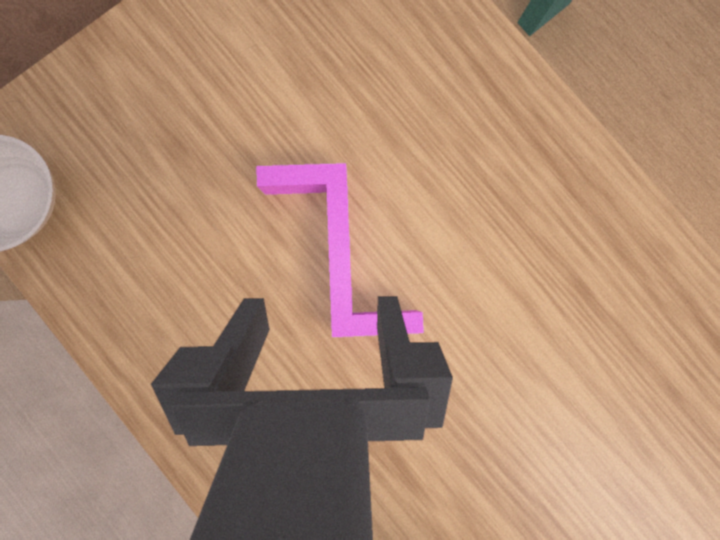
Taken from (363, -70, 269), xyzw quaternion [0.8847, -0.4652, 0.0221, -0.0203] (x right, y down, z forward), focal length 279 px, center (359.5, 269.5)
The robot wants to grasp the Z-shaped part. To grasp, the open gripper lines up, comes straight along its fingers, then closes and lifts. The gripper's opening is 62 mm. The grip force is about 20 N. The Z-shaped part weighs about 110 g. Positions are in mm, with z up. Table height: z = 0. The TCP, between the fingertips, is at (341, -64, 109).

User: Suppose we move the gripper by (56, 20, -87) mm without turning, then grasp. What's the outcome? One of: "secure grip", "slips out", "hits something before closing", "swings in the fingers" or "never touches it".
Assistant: secure grip

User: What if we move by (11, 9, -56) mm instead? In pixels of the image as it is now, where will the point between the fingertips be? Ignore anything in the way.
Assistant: (329, 285)

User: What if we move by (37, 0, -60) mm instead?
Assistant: (357, 266)

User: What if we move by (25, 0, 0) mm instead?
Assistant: (347, 275)

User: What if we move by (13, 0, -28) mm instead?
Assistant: (338, 291)
